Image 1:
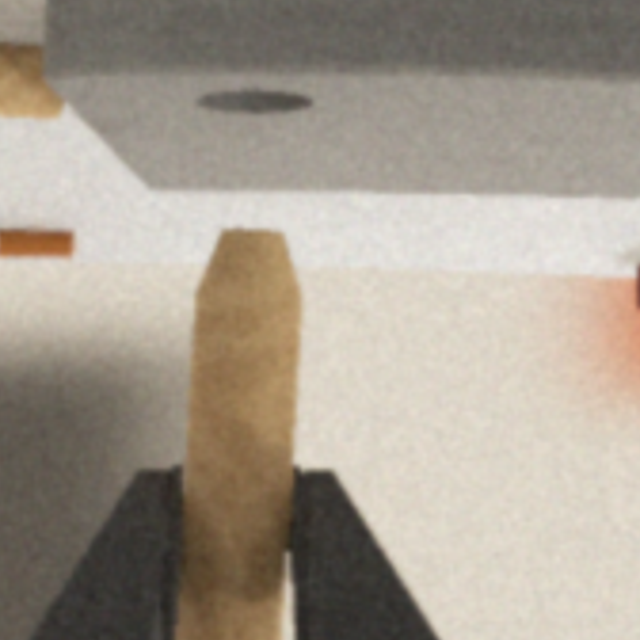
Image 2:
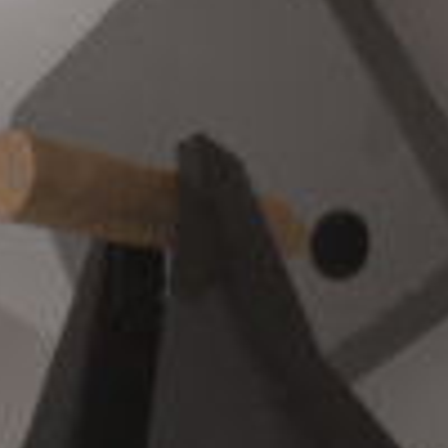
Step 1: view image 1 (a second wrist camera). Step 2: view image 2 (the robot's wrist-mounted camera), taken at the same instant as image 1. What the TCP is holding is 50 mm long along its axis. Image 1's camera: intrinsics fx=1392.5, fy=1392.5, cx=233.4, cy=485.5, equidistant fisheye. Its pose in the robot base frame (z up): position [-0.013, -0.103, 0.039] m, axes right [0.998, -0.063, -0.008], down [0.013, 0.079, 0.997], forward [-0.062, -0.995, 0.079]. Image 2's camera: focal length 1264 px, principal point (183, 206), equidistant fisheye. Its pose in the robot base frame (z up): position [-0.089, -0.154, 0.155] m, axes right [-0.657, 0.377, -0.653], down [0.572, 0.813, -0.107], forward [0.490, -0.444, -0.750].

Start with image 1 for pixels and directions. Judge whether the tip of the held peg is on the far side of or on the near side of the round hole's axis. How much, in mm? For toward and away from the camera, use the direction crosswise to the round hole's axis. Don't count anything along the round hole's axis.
0 mm
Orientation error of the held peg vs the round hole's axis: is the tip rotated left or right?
right
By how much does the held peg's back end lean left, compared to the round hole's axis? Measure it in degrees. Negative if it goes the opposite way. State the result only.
3
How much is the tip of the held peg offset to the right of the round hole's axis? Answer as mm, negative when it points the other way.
0
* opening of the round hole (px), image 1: (254, 102)
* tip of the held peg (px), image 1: (252, 231)
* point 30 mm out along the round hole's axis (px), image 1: (251, 468)
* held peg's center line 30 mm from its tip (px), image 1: (232, 597)
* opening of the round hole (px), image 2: (339, 244)
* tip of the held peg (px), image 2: (292, 236)
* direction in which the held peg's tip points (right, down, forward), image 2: [0.62, 0.14, 0.77]
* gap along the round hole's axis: 11 mm
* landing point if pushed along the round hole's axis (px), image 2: (339, 243)
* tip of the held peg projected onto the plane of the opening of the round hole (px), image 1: (253, 102)
